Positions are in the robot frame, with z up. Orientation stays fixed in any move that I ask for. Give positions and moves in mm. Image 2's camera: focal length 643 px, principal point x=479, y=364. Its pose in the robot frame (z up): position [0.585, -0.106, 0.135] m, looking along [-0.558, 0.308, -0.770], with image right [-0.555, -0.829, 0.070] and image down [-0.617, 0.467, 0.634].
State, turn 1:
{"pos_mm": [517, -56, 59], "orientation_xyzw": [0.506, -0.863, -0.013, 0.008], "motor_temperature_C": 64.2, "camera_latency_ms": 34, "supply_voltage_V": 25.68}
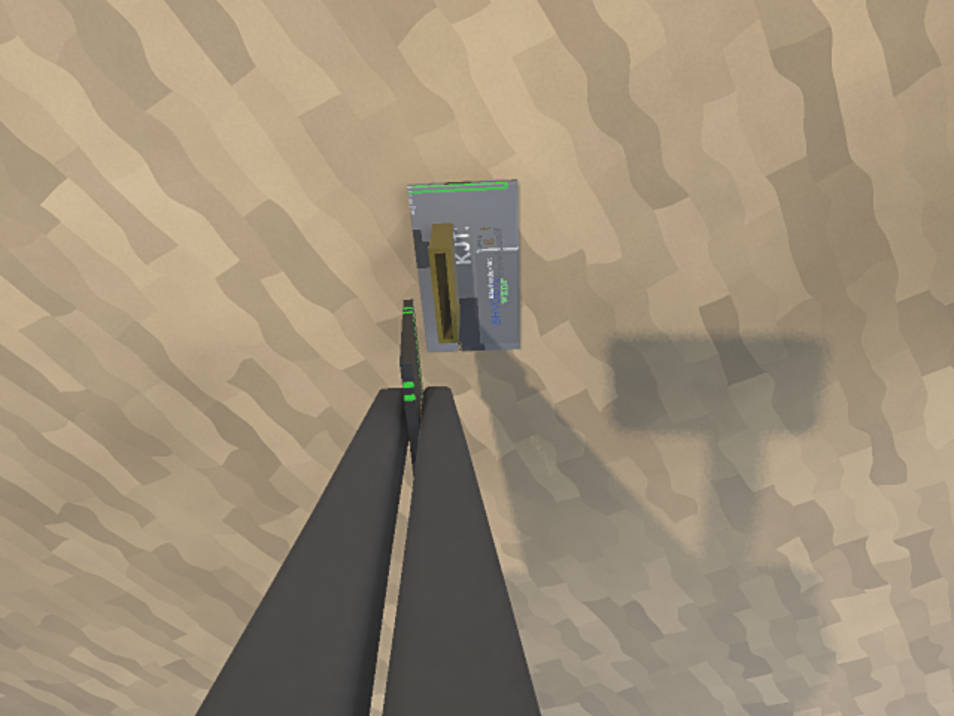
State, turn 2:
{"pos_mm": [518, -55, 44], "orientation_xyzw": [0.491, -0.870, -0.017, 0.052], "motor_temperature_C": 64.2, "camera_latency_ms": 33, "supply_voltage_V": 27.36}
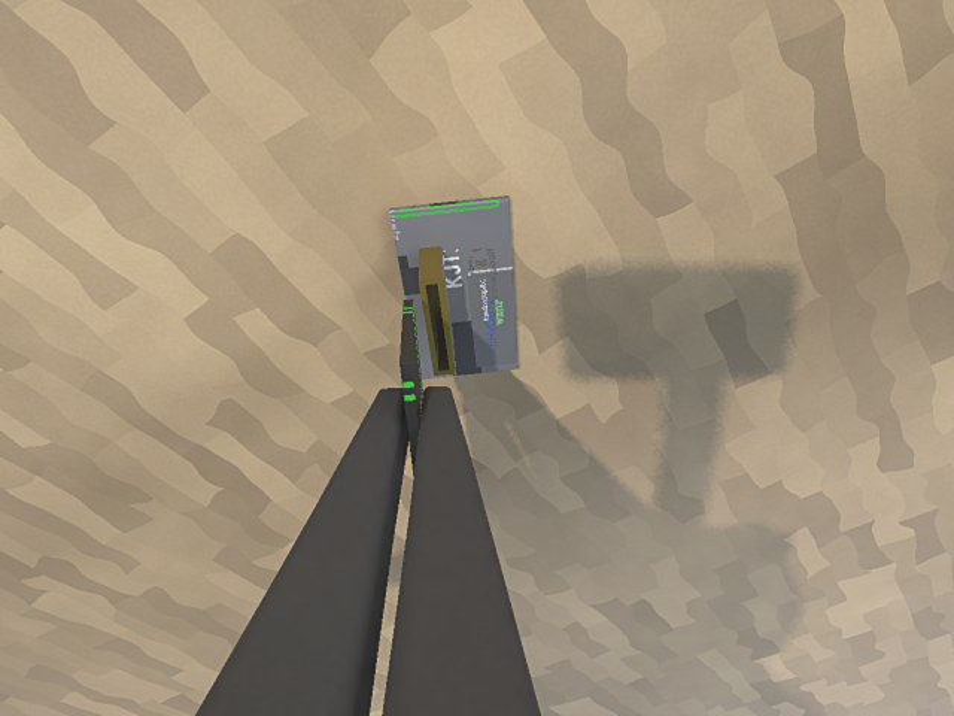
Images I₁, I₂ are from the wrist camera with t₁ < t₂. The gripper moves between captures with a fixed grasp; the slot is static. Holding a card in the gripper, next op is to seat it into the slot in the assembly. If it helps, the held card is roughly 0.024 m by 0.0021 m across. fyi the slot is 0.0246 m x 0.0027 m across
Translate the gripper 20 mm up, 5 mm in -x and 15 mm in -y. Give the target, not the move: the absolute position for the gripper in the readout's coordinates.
[513, -70, 64]
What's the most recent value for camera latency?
33 ms
